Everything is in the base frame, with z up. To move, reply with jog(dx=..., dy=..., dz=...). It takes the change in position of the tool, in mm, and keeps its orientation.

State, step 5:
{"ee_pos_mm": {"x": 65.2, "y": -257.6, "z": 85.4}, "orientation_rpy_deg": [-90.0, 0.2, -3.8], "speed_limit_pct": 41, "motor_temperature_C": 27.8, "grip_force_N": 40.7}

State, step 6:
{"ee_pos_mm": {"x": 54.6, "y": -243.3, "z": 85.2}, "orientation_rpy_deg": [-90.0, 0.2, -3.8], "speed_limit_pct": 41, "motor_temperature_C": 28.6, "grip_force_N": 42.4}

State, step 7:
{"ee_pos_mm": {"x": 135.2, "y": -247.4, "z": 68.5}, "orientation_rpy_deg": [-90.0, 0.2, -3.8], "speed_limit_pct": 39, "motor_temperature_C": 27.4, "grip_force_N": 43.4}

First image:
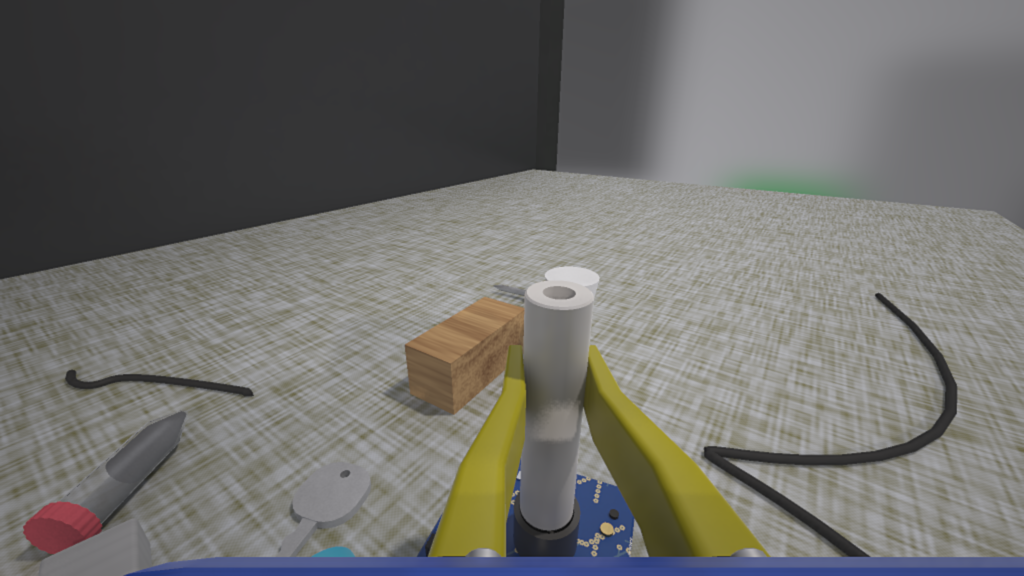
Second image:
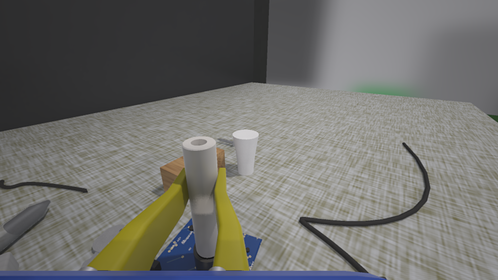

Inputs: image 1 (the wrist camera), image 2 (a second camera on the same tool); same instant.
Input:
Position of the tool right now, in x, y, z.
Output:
{"x": 135.2, "y": -247.4, "z": 68.5}

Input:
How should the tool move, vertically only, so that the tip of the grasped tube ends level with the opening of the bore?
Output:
jog(dx=0.0, dy=0.0, dz=-1.1)
